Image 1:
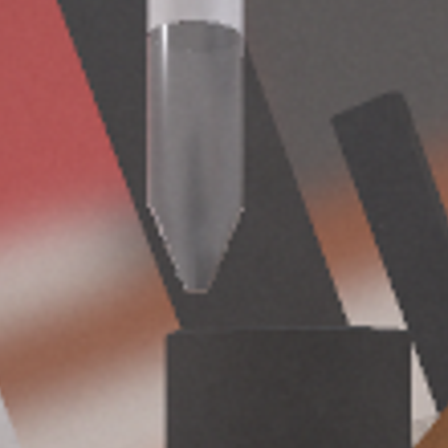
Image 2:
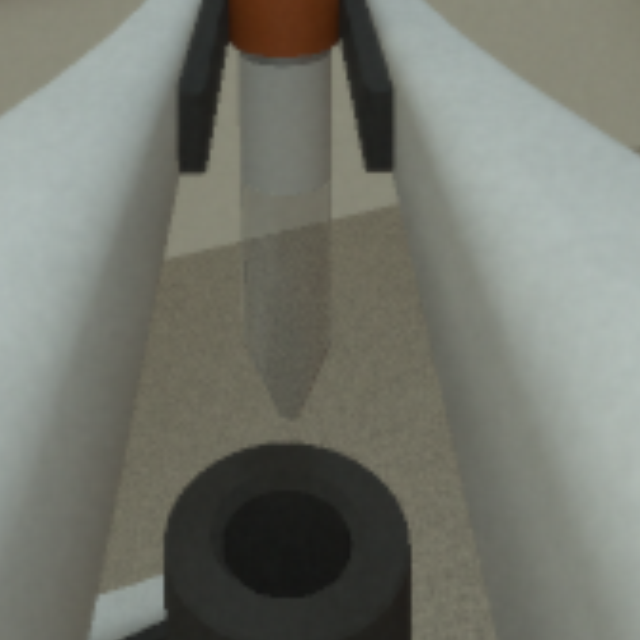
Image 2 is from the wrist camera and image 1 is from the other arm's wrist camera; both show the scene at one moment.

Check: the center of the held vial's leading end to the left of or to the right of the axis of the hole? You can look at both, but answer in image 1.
left
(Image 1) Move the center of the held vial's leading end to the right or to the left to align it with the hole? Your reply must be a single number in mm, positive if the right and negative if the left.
9.7
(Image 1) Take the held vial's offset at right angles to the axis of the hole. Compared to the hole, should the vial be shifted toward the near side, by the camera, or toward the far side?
Toward the near side, 4.7 mm.
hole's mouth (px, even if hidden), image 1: [287, 332]
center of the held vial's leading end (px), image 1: [196, 290]
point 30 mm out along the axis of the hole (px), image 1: [285, 51]
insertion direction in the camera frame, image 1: [0.01, 1.00, -0.06]
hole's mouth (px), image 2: [286, 529]
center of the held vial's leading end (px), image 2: [289, 412]
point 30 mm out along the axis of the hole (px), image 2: [282, 251]
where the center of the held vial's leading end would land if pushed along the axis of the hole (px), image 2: [289, 452]
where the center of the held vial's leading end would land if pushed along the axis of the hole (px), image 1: [196, 335]
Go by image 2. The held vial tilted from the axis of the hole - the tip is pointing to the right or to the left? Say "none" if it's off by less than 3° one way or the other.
none
